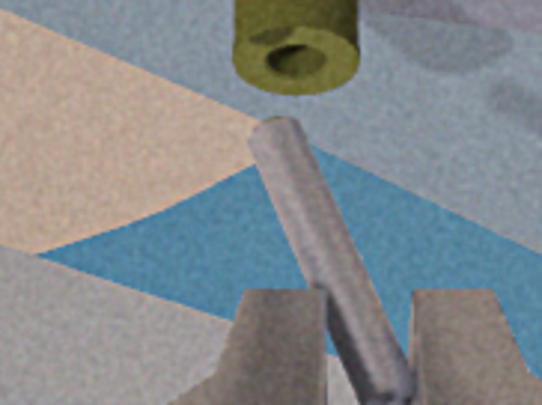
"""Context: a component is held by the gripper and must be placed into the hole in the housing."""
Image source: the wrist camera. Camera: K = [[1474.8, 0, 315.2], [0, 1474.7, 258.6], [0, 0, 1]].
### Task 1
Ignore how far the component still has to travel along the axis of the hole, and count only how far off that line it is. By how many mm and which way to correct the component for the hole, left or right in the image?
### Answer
2 mm right
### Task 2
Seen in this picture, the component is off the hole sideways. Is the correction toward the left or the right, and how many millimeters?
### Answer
Toward the right, 2 mm
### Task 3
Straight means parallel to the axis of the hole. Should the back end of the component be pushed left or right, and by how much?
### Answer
Left, 22°
